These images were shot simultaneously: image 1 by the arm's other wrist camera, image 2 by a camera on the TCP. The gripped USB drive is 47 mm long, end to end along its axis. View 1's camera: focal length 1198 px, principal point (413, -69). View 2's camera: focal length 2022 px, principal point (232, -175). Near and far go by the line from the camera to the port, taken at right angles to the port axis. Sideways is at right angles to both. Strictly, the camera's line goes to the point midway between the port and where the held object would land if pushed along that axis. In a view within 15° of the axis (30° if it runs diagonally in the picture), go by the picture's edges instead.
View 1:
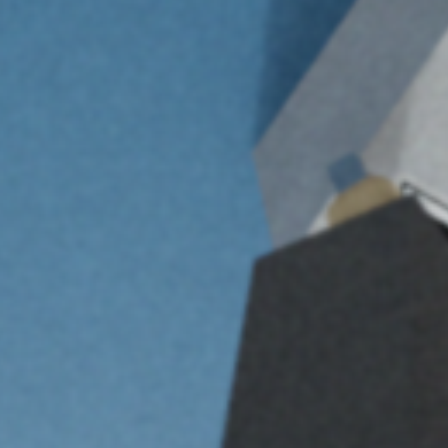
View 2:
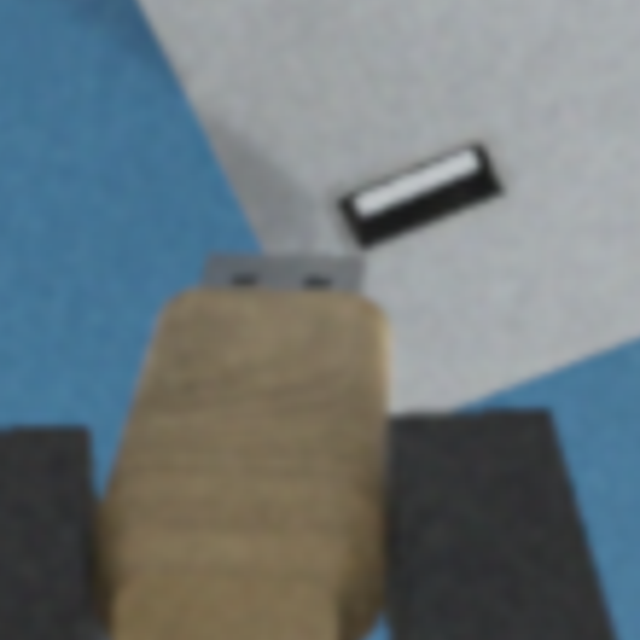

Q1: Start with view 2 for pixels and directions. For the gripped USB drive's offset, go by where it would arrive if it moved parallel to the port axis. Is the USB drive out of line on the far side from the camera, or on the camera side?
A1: On the far side from the camera, 7.0 mm.
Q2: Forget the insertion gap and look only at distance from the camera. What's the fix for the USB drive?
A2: Move it toward the camera.
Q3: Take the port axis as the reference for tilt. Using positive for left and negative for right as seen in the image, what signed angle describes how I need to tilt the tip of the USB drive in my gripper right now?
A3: -2°
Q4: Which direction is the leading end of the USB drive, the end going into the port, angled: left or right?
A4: left
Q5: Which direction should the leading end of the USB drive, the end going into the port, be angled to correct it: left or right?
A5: right
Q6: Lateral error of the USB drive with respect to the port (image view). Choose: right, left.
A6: Left
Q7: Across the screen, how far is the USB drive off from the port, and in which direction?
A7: 9.0 mm to the left
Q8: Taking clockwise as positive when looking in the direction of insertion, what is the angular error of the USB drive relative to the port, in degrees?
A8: 25°
